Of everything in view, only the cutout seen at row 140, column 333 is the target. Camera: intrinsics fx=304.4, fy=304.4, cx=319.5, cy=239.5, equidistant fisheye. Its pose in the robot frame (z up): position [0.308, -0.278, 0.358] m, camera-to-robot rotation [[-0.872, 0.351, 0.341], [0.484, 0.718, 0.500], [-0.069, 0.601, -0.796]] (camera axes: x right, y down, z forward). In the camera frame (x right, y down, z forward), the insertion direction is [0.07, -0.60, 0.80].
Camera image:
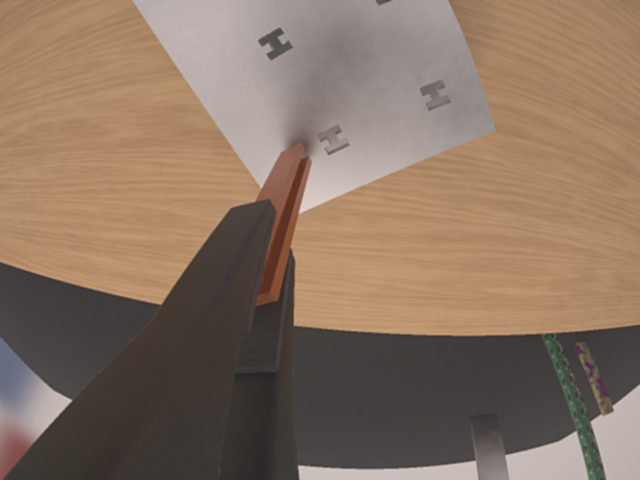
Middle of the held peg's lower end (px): (296, 156)
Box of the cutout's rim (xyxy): [317, 125, 348, 154]
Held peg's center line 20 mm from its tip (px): (287, 179)
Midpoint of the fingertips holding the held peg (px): (264, 233)
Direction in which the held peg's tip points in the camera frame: [0.08, -0.60, 0.80]
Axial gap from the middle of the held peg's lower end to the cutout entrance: 0.0020 m
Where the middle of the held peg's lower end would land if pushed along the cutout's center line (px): (297, 154)
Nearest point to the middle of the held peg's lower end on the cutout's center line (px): (332, 141)
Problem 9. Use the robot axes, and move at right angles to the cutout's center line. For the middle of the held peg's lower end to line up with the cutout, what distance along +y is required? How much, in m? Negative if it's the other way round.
0.0012
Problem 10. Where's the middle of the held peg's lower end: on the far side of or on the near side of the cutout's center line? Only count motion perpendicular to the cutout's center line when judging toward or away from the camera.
Far side
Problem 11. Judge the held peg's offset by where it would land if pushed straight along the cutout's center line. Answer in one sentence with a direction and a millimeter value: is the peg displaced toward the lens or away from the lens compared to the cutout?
It is displaced 9.0 mm away from the lens.
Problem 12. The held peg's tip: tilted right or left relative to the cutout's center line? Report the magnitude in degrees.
0.4° right
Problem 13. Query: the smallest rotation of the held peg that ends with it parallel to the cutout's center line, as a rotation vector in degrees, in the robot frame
[0, 0, 0]
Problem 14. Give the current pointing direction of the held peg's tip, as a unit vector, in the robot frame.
[0.00, 0.00, -1.00]
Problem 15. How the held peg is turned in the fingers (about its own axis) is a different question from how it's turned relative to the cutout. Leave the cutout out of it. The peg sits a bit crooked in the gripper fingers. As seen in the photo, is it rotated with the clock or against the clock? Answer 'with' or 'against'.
against
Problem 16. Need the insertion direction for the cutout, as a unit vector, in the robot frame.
[0.00, 0.00, -1.00]
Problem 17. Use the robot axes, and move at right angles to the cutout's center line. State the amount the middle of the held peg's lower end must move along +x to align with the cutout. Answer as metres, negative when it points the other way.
-0.0146
